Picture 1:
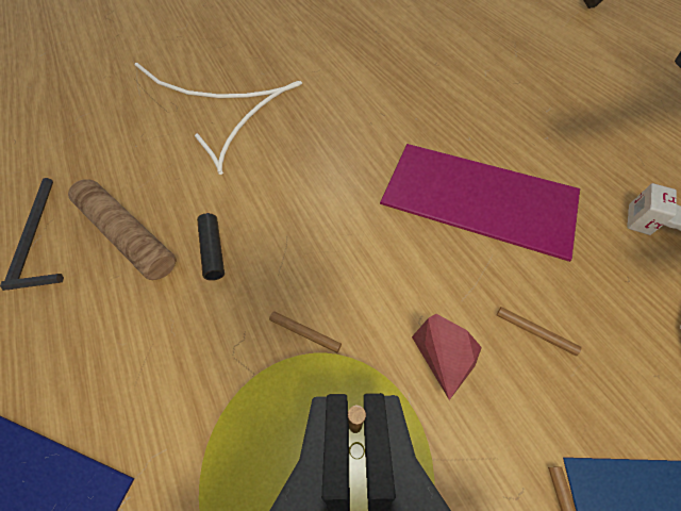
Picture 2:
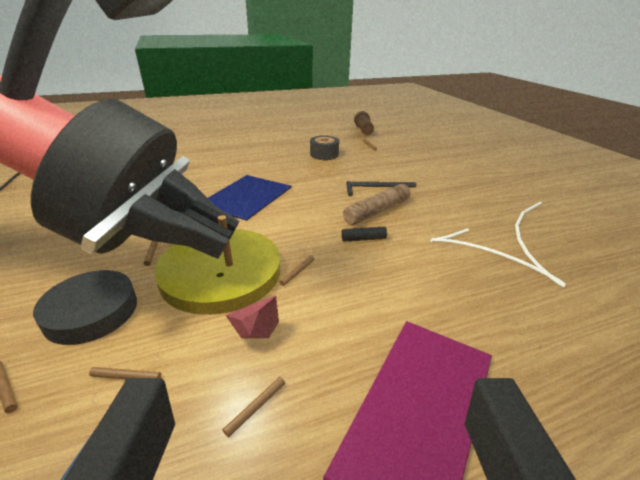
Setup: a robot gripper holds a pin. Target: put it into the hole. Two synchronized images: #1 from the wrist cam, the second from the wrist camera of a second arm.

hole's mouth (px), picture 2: (219, 274)
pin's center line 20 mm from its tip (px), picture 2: (225, 238)
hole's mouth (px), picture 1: (357, 450)
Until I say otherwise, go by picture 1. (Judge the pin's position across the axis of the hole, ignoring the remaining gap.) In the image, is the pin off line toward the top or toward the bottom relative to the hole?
Toward the top
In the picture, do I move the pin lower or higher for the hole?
Move it lower in the picture.
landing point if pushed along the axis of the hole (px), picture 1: (355, 428)
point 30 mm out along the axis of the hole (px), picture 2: (213, 236)
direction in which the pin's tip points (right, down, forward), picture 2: [-0.02, 0.83, 0.56]
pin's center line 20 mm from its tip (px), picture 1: (356, 420)
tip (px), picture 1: (355, 426)
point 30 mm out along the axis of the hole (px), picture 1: (357, 447)
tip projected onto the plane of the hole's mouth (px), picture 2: (230, 275)
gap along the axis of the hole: 8.8 mm
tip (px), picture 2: (229, 264)
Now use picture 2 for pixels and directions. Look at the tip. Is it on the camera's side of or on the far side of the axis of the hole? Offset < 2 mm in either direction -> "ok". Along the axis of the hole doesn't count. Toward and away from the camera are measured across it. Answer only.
camera's side
